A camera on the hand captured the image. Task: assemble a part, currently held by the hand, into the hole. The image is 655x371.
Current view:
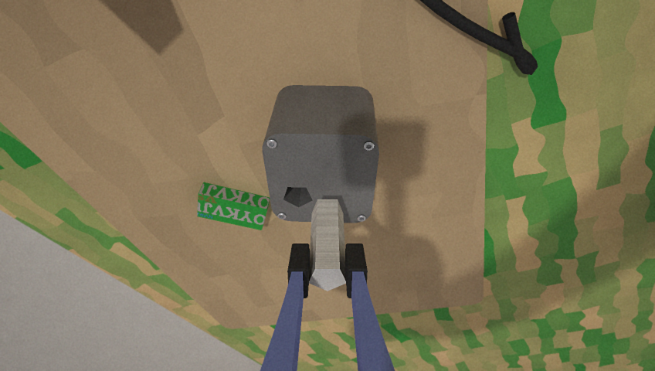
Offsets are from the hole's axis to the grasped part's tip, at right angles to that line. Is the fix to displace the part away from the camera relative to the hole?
Yes
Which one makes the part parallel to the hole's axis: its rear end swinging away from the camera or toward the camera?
Away
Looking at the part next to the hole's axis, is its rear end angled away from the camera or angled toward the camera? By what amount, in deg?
Toward, 4°
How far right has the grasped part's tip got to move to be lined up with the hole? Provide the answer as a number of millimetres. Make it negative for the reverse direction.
-16.2
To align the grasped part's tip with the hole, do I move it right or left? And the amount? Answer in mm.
Left, 16.2 mm
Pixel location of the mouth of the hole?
x=297, y=196
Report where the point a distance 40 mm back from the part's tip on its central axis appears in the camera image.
x=327, y=275
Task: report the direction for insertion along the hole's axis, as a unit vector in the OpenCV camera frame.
[0.04, -0.68, 0.73]
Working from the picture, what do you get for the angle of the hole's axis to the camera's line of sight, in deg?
46°
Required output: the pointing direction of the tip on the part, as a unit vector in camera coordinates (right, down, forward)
[0.00, -0.63, 0.77]
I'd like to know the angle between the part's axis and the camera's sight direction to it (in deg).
43°
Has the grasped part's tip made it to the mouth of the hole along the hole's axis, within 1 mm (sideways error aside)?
No
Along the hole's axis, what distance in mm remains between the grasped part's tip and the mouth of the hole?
14.6 mm
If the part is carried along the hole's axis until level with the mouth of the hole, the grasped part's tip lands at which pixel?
x=328, y=189
